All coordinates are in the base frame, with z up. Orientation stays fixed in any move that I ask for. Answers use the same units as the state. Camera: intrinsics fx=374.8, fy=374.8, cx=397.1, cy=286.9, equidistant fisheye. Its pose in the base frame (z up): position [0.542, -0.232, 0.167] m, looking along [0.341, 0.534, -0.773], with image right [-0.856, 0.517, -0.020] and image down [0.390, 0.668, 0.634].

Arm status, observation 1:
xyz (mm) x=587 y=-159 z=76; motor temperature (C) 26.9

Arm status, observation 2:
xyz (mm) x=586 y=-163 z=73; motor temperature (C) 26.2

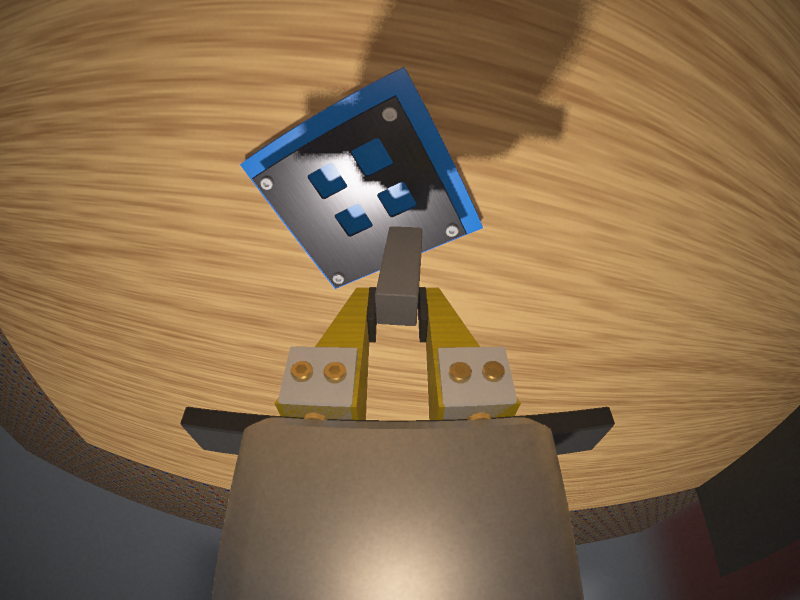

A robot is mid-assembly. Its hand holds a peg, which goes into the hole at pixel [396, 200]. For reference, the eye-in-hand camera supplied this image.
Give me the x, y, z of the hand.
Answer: x=586 y=-163 z=73

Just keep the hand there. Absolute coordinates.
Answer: x=586 y=-163 z=73

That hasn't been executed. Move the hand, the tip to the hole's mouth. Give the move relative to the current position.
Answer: x=0 y=-8 z=-23

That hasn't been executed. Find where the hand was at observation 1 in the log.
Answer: x=587 y=-159 z=76
